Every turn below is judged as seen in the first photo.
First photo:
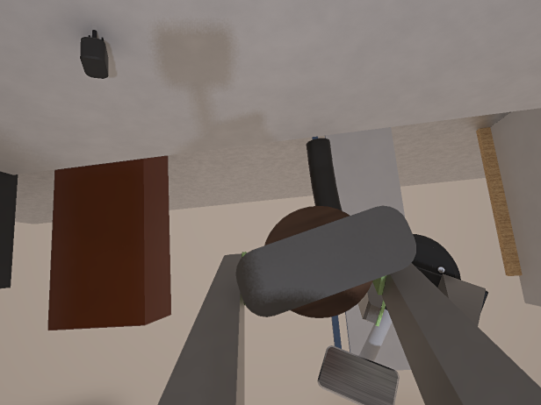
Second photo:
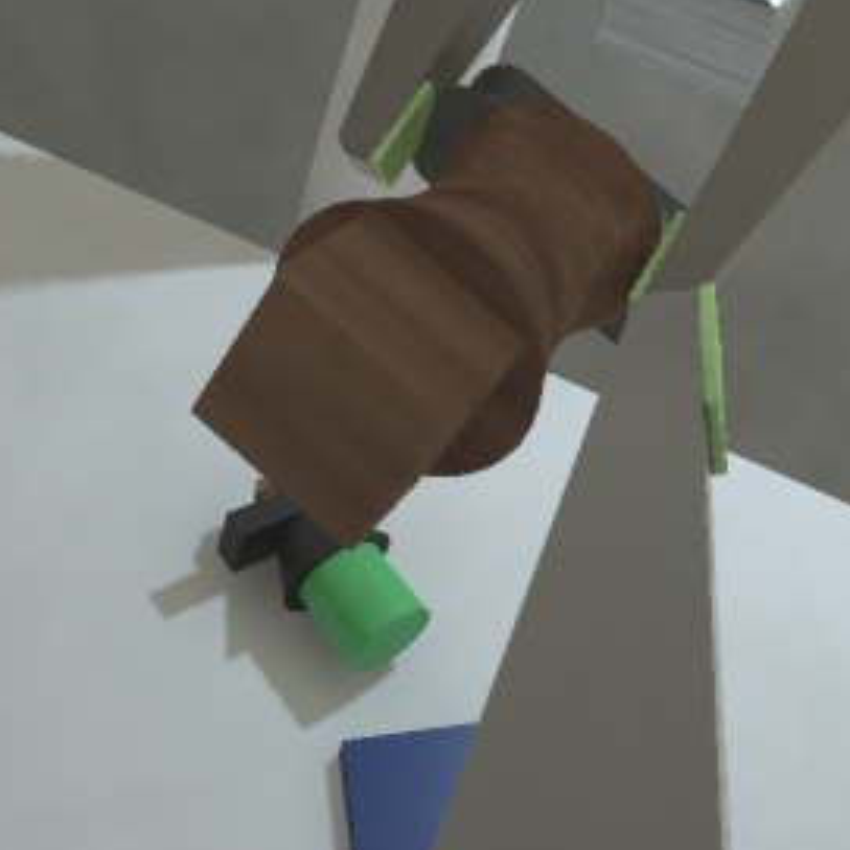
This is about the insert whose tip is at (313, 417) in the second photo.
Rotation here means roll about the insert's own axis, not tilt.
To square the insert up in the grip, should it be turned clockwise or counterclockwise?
clockwise
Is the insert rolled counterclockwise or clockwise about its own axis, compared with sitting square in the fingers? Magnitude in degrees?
counterclockwise, 14.8°
